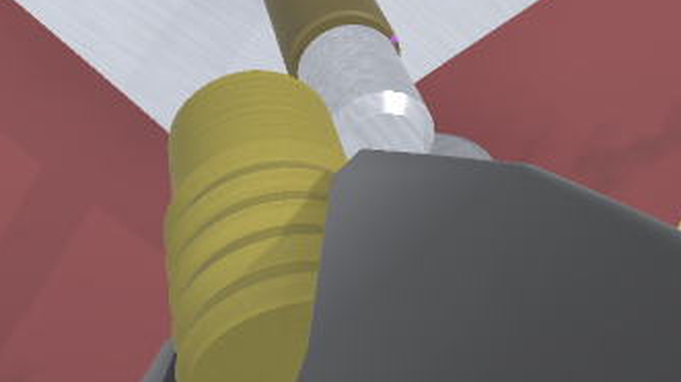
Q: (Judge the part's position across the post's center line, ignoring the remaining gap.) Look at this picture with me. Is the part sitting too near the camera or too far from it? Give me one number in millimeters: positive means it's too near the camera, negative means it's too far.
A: +11.9 mm

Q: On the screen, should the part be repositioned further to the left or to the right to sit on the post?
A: It should be repositioned further to the right.
